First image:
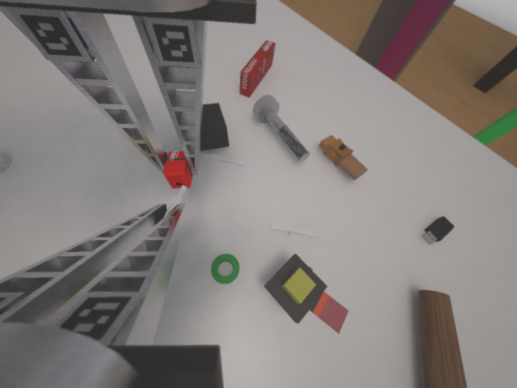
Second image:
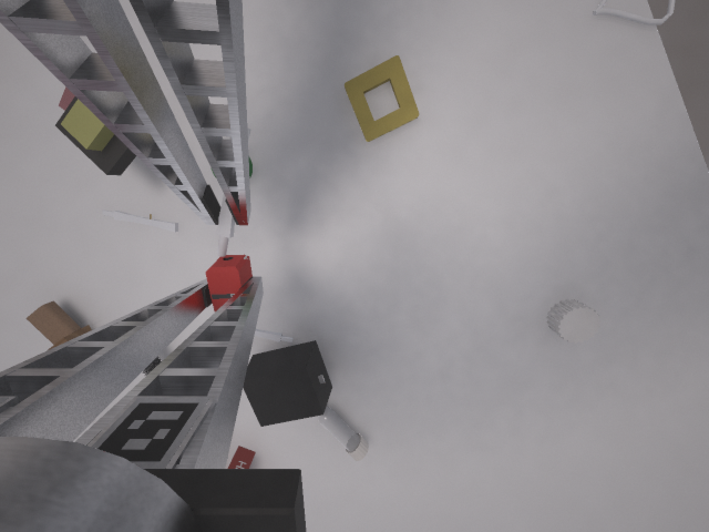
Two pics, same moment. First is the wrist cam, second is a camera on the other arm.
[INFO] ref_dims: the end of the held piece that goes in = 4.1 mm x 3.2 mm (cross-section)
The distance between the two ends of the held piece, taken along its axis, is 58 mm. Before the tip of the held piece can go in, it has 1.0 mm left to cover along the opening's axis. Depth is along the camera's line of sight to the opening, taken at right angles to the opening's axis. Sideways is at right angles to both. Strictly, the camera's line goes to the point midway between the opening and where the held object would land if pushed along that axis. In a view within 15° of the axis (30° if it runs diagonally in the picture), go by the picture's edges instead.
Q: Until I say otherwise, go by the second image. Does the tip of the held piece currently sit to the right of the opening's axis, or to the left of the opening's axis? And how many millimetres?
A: left, 2.5 mm
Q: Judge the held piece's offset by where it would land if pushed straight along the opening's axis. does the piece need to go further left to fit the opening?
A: no
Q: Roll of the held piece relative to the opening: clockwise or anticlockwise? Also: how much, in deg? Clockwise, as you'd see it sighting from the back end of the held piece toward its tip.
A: Unclear from this view: somewhere between 21.0 degrees clockwise and 25.0 degrees anticlockwise. A closer look or another angle would help.
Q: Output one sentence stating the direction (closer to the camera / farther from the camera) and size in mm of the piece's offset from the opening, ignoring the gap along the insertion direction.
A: The piece is 2.9 mm farther from the camera.
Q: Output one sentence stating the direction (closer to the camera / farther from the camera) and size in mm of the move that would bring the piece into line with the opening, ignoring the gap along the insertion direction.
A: Move it 2.9 mm closer to the camera.
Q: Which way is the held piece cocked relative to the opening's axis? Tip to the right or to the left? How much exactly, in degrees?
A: left, 17.0 degrees
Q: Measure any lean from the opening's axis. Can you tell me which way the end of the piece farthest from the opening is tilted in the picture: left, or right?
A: Right
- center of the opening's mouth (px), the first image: (179,184)
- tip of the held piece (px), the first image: (184,186)
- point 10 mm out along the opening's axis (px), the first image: (176,195)
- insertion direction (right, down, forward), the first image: [-0.04, -0.81, 0.58]
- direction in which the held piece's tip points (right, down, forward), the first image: [0.24, -0.84, 0.48]
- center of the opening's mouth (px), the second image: (228,258)
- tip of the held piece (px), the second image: (221,255)
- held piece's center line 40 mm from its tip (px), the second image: (234,169)
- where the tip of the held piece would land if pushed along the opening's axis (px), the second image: (221,257)
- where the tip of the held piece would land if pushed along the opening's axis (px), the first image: (184,185)
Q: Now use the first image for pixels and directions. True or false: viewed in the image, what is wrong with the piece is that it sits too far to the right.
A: True
